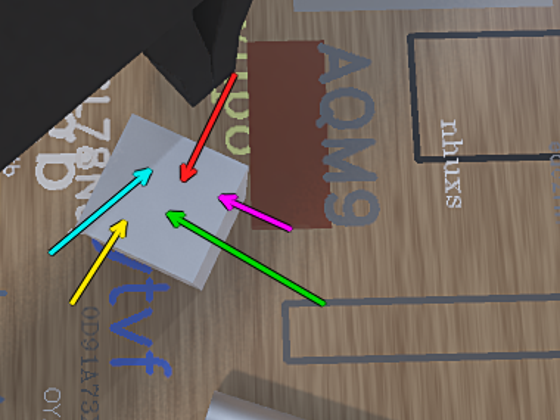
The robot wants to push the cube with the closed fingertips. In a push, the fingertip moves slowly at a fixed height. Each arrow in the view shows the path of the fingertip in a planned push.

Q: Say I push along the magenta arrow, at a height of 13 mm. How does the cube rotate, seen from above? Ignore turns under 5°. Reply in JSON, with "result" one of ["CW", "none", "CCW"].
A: {"result": "CCW"}
